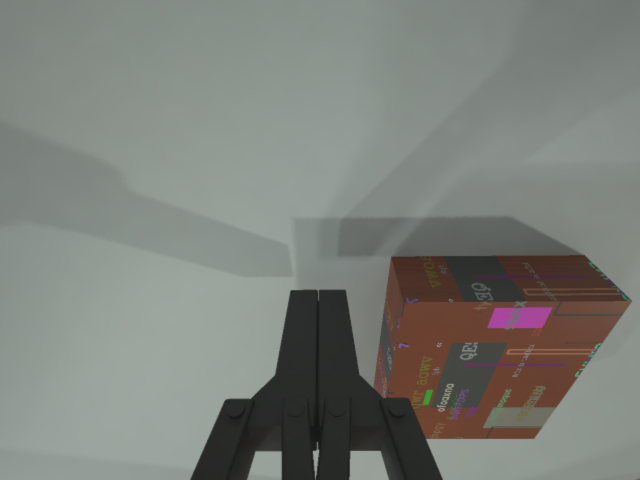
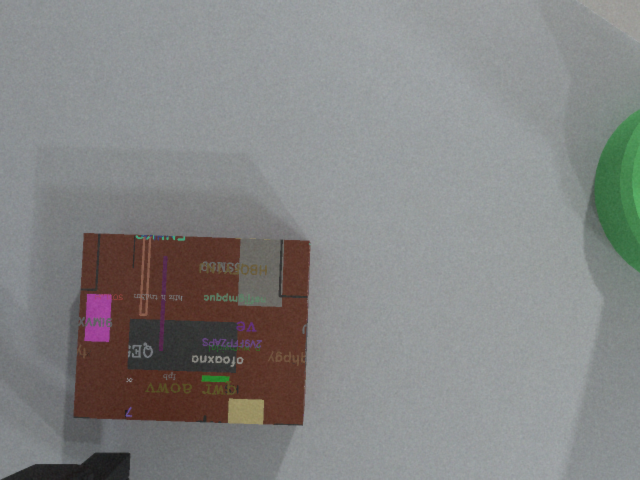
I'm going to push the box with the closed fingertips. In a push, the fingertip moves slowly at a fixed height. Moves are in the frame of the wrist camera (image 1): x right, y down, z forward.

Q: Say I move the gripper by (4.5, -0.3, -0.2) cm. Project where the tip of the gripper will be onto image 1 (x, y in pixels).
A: (443, 296)

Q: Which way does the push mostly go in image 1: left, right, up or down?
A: right

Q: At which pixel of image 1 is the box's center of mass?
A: (470, 357)

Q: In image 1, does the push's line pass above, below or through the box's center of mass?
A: Above it

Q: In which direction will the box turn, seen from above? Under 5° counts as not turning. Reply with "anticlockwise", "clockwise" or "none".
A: clockwise
